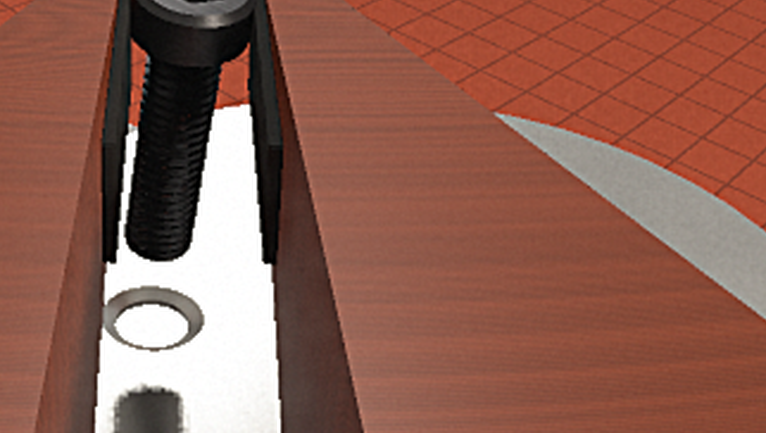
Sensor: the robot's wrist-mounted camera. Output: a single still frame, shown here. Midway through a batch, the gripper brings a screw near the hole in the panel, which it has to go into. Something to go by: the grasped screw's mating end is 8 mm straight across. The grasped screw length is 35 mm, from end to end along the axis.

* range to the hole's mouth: 16.1 cm
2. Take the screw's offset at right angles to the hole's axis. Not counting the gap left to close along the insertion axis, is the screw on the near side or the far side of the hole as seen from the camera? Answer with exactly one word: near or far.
far
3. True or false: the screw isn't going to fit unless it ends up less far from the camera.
True
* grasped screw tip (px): [157, 239]
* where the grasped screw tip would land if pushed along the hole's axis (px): [154, 309]
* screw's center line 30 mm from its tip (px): [189, 27]
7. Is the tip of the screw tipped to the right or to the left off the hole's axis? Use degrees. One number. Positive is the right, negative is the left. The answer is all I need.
-4
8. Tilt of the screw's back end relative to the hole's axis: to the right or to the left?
right
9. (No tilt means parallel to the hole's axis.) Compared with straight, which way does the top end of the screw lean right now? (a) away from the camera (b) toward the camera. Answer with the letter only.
b
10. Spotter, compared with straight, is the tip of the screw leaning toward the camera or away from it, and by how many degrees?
Away from the camera, 8°
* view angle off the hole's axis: 50°
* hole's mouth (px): [152, 317]
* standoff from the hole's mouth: 10.4 mm
